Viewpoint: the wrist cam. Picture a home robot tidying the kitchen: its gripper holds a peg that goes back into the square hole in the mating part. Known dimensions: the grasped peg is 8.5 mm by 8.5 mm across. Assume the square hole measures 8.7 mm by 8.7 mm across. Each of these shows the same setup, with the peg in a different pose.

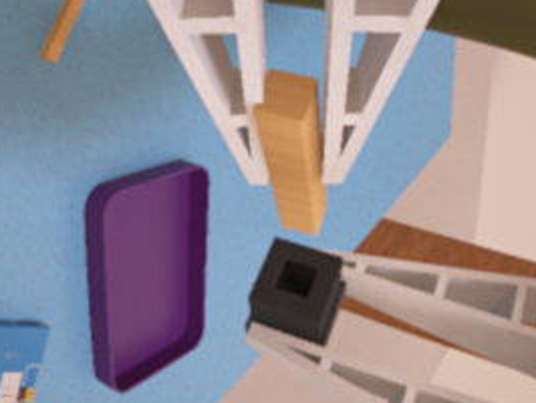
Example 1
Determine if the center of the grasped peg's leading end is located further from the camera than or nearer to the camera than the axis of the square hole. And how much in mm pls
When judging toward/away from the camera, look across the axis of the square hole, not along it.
4 mm further
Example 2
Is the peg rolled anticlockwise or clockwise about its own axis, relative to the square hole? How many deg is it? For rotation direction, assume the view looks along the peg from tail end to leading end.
2 degrees anticlockwise
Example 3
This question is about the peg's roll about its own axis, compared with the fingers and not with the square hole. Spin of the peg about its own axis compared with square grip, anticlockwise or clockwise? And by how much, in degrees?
18 degrees clockwise
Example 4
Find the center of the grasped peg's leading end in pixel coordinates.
[304, 213]
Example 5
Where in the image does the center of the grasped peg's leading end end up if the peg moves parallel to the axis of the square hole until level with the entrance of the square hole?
[303, 263]

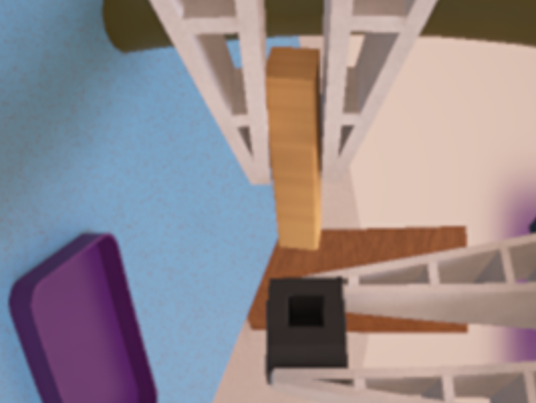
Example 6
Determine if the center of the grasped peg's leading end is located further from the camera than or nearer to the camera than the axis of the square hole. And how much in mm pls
7 mm further
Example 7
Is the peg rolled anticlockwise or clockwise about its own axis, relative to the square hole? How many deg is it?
9 degrees clockwise
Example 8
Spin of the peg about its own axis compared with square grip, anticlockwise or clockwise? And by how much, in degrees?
9 degrees clockwise
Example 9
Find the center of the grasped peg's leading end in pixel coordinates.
[300, 232]
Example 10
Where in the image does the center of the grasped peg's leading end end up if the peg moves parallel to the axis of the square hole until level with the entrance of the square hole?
[301, 285]

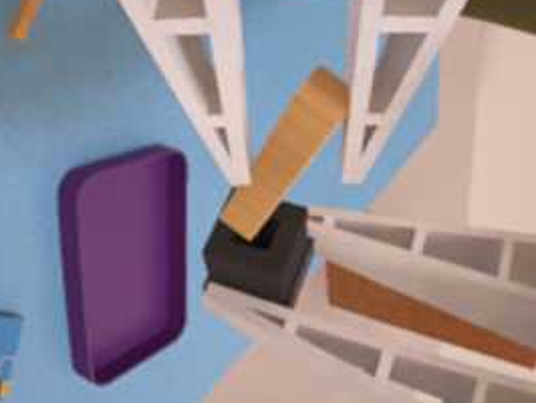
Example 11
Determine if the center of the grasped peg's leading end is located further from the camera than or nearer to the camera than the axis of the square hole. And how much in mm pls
1 mm further
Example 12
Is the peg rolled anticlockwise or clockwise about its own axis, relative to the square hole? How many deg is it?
11 degrees clockwise
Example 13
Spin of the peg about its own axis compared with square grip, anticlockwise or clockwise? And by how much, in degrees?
31 degrees clockwise
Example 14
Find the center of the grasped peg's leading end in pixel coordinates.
[244, 215]
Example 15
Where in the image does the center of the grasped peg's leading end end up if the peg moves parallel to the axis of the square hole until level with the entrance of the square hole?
[245, 225]

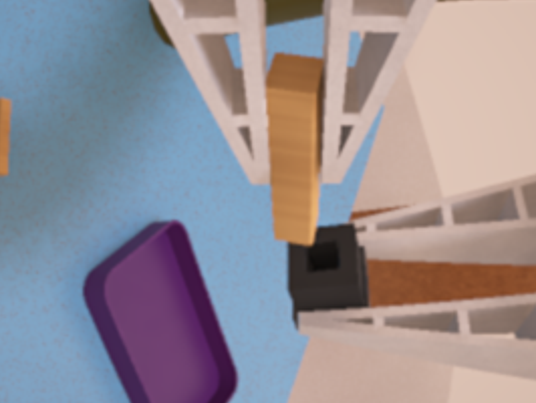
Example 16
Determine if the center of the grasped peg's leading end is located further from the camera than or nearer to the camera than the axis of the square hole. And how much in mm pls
8 mm nearer
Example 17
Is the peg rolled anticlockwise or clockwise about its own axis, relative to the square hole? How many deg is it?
11 degrees clockwise
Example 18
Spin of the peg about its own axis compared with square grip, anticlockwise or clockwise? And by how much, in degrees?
11 degrees clockwise
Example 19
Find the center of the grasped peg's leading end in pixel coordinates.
[296, 226]
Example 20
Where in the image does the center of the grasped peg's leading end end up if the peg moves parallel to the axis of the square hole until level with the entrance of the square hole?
[316, 285]

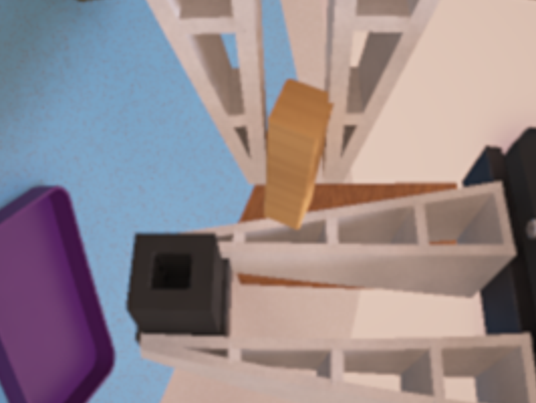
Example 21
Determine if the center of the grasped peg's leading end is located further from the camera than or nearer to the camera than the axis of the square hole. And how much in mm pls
9 mm further
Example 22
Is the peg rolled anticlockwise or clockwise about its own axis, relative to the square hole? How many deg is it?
22 degrees clockwise
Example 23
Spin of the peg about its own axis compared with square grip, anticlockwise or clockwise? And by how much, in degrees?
22 degrees clockwise
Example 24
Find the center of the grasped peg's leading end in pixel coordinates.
[287, 206]
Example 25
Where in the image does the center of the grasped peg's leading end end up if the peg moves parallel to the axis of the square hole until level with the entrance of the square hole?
[287, 211]
